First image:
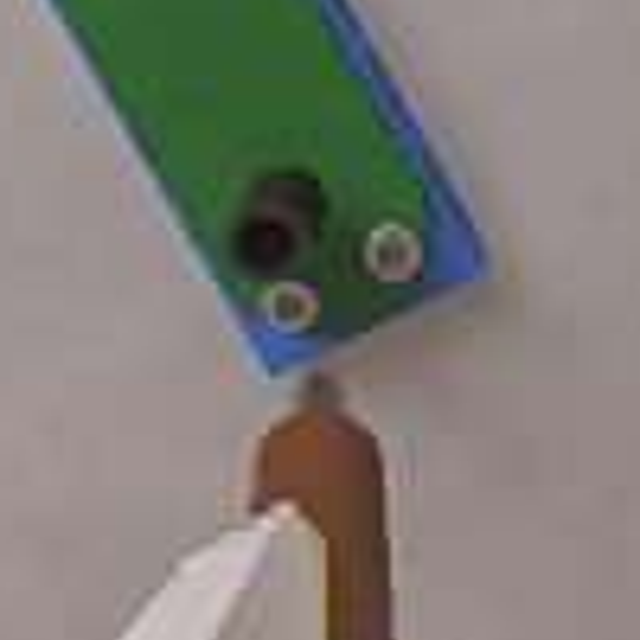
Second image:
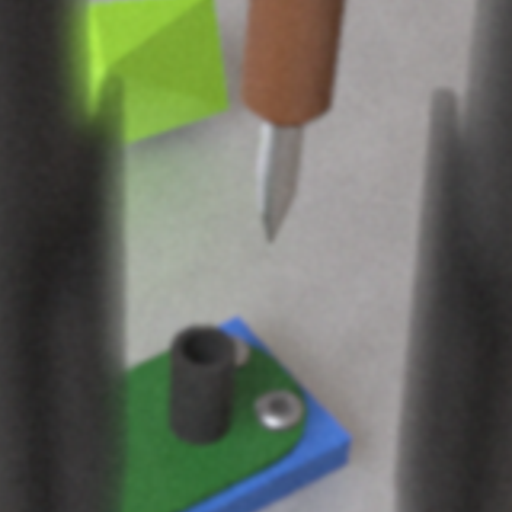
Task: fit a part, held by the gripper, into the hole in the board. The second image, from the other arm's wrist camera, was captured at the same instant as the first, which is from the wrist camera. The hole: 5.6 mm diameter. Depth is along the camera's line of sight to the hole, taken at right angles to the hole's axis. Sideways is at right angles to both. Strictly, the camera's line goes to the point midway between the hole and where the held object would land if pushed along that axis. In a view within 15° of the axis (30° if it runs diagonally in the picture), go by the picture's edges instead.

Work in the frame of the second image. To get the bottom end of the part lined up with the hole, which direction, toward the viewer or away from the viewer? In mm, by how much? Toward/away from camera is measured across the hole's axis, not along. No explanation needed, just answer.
8 mm toward

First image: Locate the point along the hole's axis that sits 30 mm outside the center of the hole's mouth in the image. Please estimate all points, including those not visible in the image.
(210, 352)

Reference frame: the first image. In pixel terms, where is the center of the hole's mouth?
(266, 244)

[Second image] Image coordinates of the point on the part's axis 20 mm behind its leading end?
(286, 100)

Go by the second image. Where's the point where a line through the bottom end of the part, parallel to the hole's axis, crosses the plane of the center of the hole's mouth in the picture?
(264, 307)

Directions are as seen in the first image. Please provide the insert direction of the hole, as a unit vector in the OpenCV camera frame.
[0.13, -0.30, 0.95]

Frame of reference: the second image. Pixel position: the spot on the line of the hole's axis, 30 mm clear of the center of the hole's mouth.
(213, 165)

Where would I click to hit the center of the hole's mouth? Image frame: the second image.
(203, 348)

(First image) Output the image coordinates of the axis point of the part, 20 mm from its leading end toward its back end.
(318, 467)

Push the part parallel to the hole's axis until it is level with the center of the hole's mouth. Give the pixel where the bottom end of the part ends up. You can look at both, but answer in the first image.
(334, 329)

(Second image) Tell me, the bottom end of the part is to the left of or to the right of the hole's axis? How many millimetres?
7 mm right

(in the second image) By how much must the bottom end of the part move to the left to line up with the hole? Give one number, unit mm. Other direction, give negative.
+7

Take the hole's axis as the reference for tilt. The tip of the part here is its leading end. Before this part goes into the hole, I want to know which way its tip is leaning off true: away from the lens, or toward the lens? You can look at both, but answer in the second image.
Toward the lens

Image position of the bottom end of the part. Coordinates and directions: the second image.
(270, 241)

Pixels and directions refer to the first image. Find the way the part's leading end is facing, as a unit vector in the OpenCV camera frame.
[0.00, -0.34, 0.94]

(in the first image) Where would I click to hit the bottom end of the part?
(318, 371)

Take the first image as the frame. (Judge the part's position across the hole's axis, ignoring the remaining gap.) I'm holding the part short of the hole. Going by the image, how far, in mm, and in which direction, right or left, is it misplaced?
9 mm, right
